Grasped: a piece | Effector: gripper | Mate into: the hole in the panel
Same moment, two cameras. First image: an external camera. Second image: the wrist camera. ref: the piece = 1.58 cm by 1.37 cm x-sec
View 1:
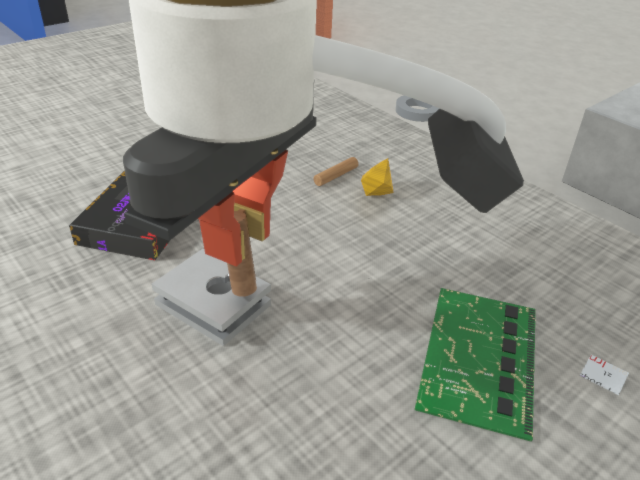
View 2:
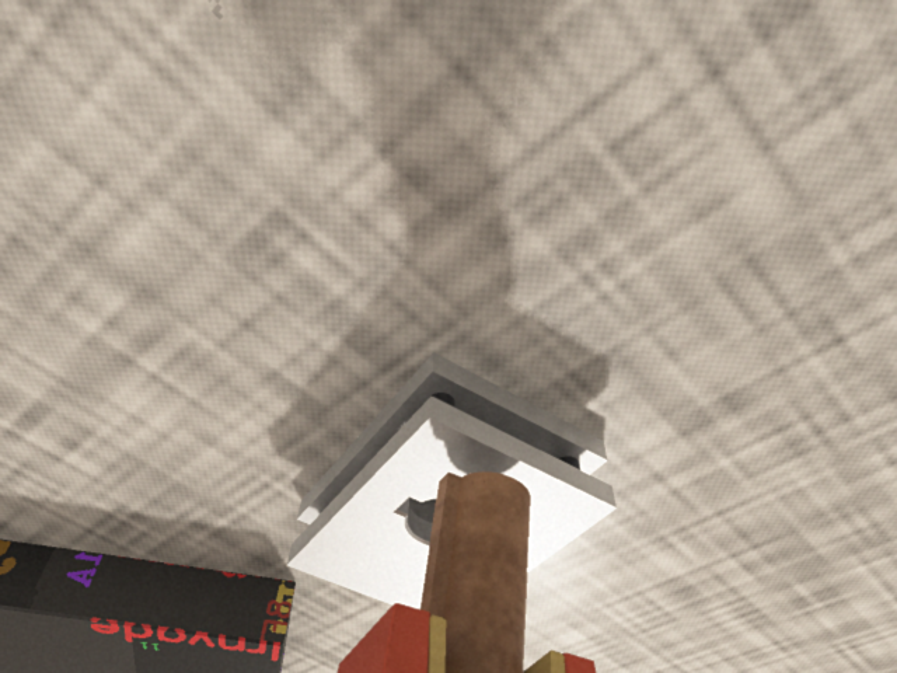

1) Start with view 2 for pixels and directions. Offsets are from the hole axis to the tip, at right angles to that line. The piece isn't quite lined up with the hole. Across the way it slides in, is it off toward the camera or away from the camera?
toward

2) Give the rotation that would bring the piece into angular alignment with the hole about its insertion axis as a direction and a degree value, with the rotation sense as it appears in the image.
clockwise 7 deg

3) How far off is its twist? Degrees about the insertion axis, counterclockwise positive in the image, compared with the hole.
+7

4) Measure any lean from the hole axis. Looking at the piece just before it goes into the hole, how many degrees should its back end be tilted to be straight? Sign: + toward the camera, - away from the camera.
+6°

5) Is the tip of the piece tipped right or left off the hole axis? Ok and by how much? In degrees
6° right

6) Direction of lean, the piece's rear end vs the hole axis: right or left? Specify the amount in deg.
6° left
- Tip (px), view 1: (244, 289)
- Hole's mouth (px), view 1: (219, 285)
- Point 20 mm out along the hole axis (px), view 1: (217, 257)
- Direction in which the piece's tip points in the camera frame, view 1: [0.07, 0.85, 0.52]
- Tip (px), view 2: (490, 493)
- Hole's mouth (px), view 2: (446, 524)
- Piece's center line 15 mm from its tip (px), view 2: (483, 577)
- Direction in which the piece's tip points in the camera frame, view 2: [0.13, -0.71, 0.69]
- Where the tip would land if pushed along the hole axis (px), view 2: (490, 472)
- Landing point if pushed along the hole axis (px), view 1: (244, 295)

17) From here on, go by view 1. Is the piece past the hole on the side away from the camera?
No

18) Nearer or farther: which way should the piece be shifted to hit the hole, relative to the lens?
Farther

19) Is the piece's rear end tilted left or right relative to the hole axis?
Left

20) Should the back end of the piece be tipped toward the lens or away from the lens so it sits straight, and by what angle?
Toward the lens, 7°

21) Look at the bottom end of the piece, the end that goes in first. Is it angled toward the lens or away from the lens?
toward
